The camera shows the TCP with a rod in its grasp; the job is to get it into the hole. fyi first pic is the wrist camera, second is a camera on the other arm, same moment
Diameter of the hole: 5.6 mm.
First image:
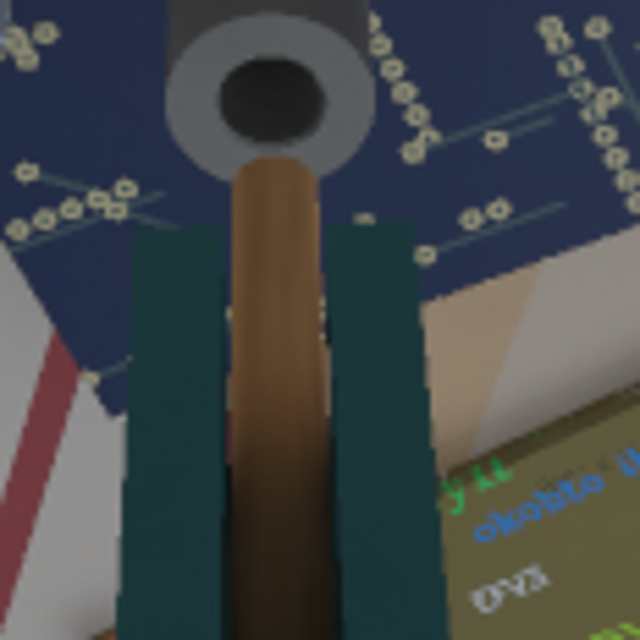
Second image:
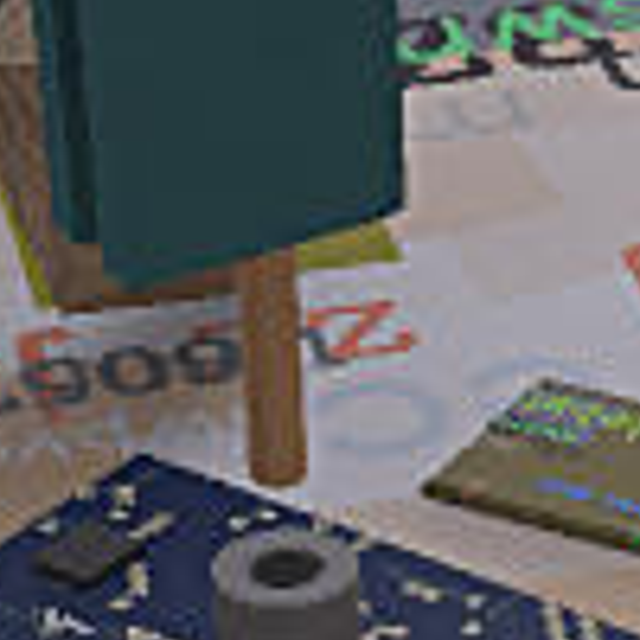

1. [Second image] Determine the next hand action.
It's lined up and straight, so guide it straight in.
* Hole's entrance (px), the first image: [270, 102]
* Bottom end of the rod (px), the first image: [274, 186]
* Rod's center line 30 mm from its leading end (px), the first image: [282, 593]
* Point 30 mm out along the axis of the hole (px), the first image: [276, 469]
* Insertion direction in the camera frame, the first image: [0.01, -0.45, 0.89]
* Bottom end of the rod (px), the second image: [278, 476]
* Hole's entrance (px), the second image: [285, 566]
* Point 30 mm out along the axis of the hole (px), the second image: [264, 212]
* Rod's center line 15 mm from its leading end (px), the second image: [268, 298]
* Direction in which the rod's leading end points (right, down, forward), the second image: [0.05, 0.81, 0.58]
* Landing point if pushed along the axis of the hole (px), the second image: [283, 566]
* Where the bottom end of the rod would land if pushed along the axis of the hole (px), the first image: [273, 101]
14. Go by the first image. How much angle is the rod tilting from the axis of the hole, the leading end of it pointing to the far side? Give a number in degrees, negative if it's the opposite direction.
0
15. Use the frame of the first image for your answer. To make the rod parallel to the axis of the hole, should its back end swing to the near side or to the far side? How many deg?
0°
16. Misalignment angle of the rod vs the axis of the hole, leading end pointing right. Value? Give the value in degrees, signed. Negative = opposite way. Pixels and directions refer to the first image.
0
